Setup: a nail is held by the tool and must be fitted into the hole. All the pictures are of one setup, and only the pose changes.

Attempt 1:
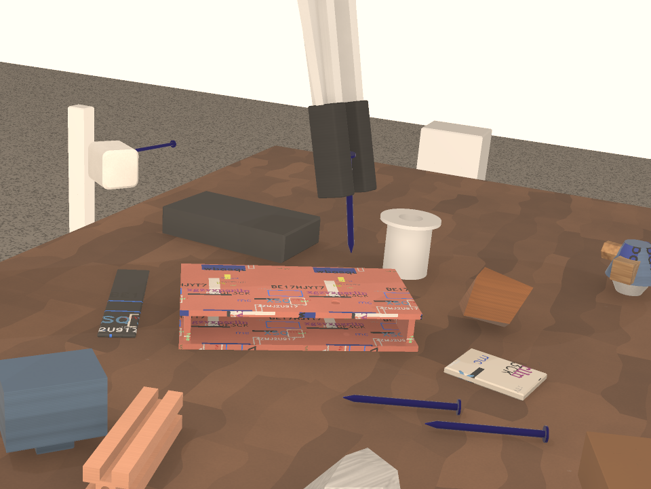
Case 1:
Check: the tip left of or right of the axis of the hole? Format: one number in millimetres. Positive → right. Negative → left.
+5.0
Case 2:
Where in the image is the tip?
(351, 252)
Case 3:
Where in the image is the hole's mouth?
(335, 302)

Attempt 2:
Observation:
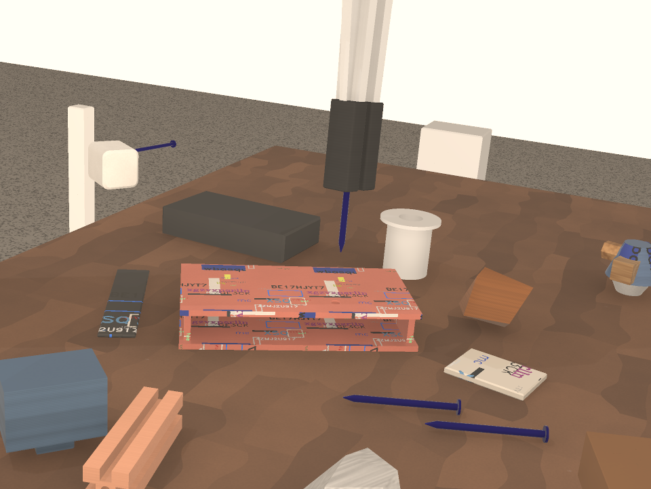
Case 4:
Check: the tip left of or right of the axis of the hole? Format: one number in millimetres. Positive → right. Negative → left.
+0.3
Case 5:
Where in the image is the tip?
(340, 252)
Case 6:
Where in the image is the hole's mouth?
(335, 302)

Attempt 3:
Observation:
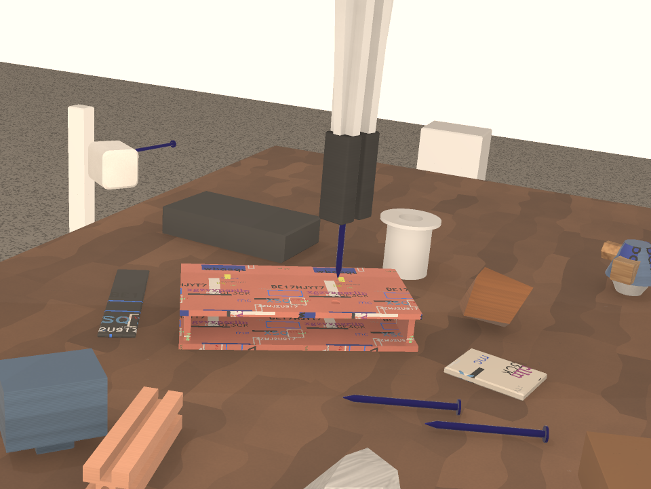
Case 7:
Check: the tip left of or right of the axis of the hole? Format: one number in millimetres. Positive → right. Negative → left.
0.0
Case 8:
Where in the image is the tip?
(337, 277)
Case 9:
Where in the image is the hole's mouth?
(335, 302)

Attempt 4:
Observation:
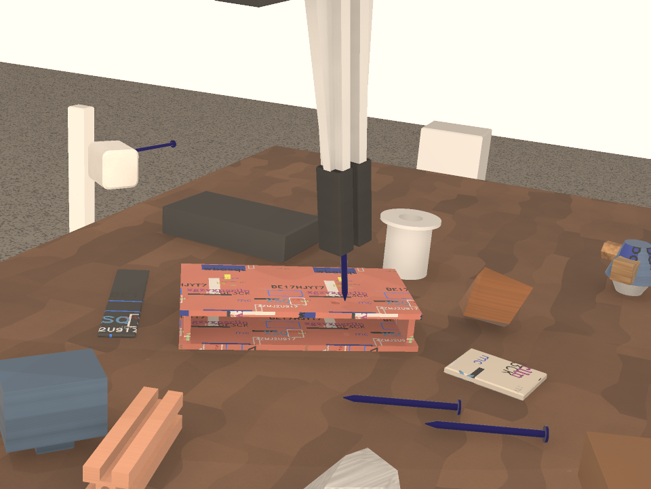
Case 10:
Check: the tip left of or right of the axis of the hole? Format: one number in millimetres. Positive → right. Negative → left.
+4.3
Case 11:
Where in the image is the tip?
(344, 300)
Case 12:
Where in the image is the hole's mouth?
(335, 302)

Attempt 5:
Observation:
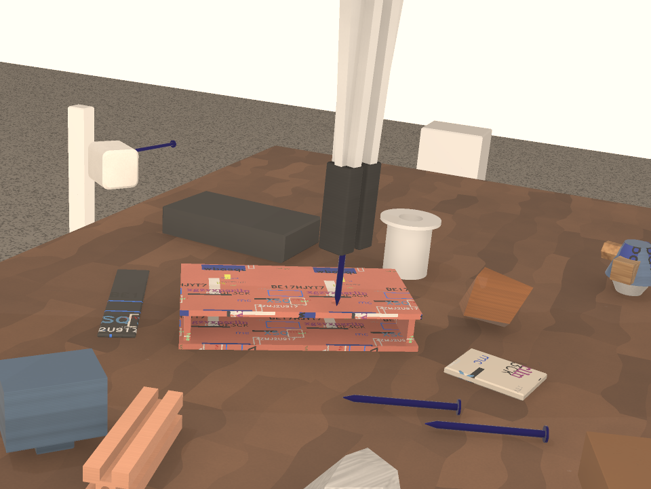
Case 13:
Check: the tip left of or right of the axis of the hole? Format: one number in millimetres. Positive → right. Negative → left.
+0.6
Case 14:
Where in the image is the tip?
(336, 305)
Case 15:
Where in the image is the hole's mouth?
(335, 302)

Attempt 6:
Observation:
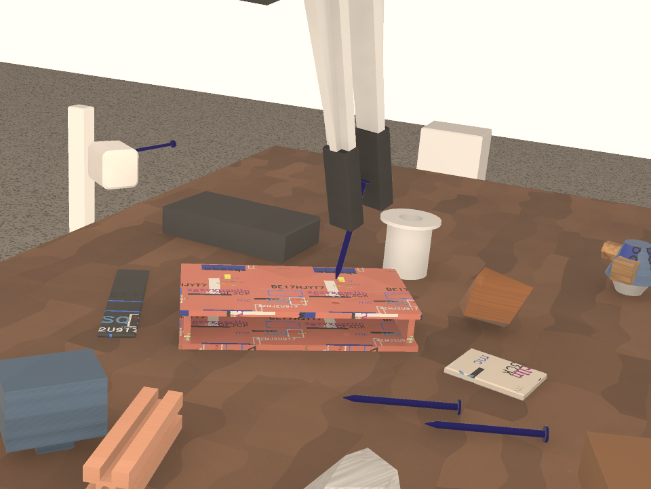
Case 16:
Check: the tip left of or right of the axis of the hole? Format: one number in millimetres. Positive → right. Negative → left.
-0.8
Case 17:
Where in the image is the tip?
(335, 279)
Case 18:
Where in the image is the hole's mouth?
(335, 302)

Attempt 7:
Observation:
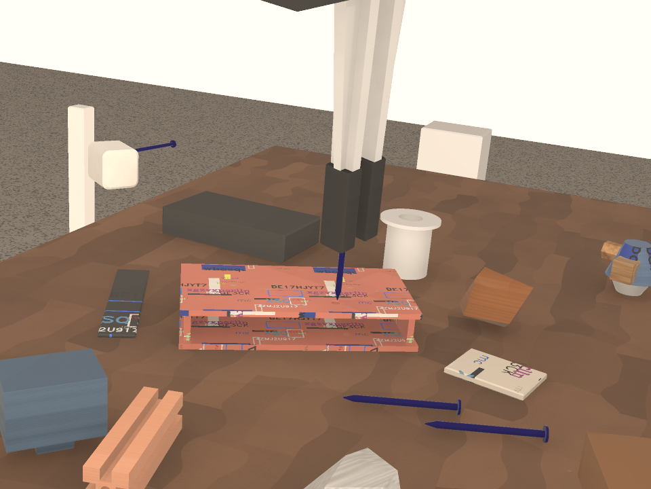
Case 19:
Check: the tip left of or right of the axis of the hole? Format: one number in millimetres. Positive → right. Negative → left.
+0.7
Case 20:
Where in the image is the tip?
(337, 299)
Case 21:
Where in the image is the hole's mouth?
(335, 302)

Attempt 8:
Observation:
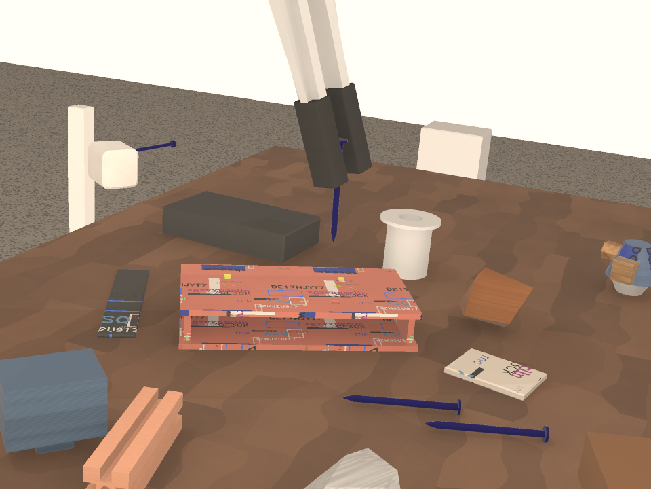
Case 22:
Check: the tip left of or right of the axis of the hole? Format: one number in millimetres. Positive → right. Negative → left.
-3.5
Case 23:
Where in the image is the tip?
(333, 241)
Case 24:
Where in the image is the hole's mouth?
(335, 302)
